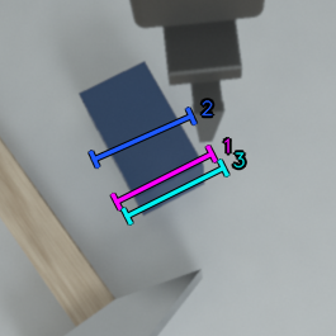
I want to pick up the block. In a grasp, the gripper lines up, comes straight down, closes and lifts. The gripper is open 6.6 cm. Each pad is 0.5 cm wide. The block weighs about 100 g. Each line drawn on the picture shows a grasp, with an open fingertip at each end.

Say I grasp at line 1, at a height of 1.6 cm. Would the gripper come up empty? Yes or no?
No
